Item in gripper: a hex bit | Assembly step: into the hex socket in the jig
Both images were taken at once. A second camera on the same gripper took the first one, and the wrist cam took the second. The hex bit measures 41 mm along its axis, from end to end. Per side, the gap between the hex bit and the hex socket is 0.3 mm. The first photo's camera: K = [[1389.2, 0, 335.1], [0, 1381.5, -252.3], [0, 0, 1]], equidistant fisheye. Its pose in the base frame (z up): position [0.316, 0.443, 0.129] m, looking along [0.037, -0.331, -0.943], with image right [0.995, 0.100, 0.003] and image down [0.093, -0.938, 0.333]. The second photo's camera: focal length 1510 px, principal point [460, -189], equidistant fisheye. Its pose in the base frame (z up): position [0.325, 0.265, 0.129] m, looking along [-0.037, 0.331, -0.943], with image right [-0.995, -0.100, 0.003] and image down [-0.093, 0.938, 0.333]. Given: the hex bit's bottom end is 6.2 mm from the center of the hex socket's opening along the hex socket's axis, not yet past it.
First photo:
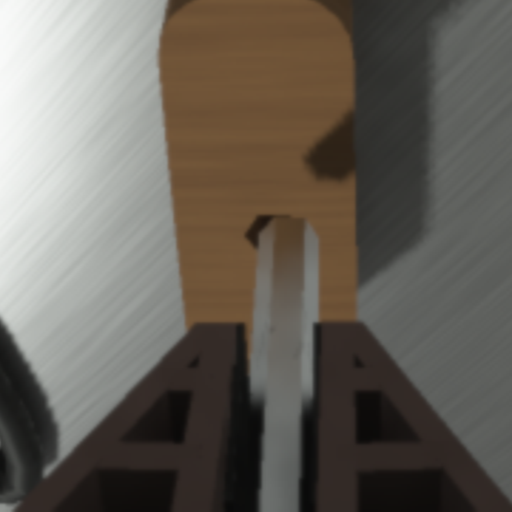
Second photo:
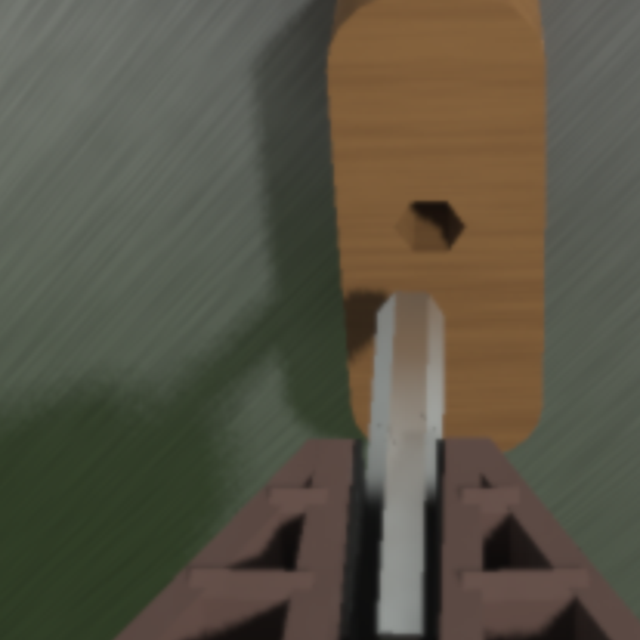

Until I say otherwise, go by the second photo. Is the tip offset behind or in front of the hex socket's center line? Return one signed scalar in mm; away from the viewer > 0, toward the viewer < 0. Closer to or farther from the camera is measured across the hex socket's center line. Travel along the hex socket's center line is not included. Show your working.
The second photo: tip at [410, 311], hex socket at [430, 226]
The first photo: tip at [288, 234], hex socket at [275, 235]
Let g be the gap along the axis, d the offset away from the second photo's camera, and s the offset to the right in the second photo
s ≈ -1.5 mm
In the second photo it looks 7.9 mm out along the axis: 0.58 g + 0.82 d + 0.01 s = 7.9
In the first photo it looks -0.2 mm out along the axis: 0.64 g - 0.77 d + 0.02 s = -0.2
Solving: g = 6.1 mm, d = 5.3 mm
Answer: 5.3

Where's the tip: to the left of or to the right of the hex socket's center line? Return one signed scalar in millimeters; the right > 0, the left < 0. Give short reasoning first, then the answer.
Tip at [410, 311], hex socket at [430, 226]
Gap along the axis ≈ 6.2 mm
Pushed straight in, it lands at [412, 271]
Its miss has a component of 16.0 px to the left
Scale that way ≈ 10.66 px/mm
Offset = 16.0 / 10.66 = 1.5 mm
Answer: -1.5
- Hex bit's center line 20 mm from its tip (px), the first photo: [283, 372]
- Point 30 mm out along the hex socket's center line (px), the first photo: [264, 440]
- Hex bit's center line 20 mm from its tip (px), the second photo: [405, 461]
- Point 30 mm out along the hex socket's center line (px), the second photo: [424, 447]
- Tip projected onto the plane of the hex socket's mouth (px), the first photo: [290, 197]
